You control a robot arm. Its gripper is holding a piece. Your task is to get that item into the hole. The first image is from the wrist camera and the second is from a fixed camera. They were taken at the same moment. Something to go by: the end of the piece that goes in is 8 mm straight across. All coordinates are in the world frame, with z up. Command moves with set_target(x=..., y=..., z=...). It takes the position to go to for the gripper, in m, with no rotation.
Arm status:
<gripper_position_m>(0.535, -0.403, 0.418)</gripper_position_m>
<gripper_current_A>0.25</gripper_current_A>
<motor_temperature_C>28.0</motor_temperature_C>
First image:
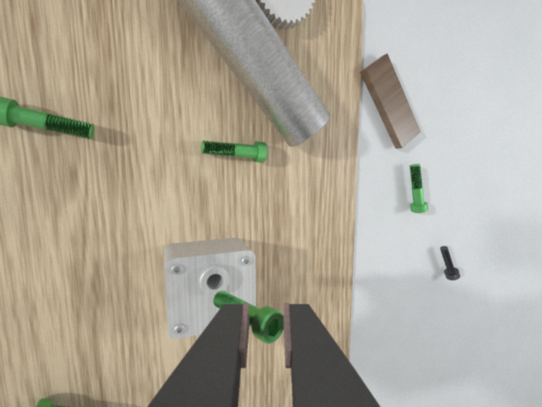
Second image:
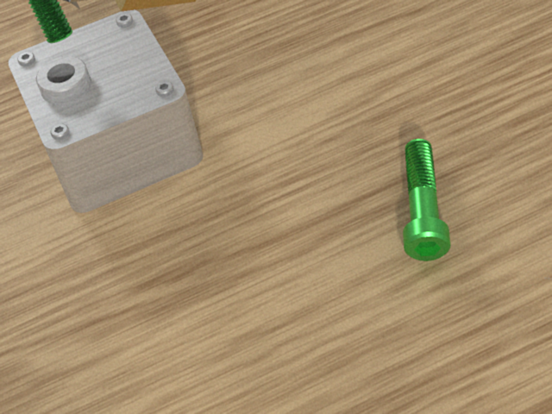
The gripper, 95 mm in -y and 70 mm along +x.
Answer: set_target(x=0.605, y=-0.498, z=0.418)
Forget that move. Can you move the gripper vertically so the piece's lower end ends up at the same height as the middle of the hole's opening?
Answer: set_target(x=0.535, y=-0.403, z=0.406)
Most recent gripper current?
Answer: 0.25 A
